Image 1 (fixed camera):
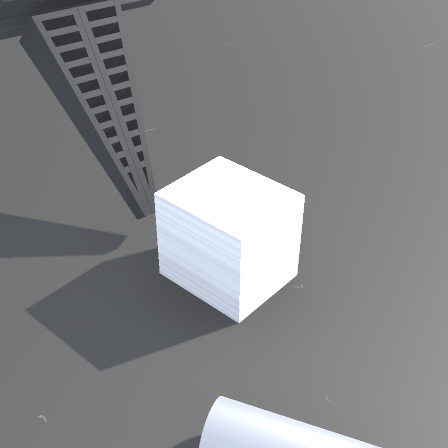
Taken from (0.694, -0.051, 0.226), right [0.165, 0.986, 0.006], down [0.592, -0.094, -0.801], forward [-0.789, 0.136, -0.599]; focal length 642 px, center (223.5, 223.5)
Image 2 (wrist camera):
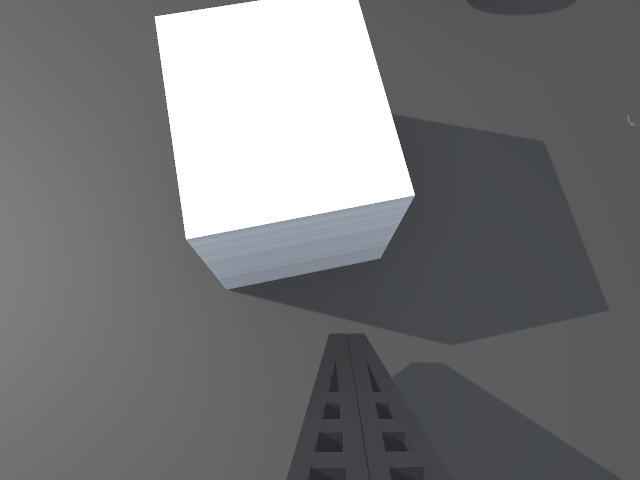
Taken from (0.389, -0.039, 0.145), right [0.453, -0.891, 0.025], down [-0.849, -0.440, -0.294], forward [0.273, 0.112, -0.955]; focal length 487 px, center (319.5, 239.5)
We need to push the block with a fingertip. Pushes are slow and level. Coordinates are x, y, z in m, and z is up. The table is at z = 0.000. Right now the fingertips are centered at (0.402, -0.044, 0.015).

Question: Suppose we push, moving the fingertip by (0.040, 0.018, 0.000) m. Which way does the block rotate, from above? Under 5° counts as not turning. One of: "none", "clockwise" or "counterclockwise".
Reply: counterclockwise
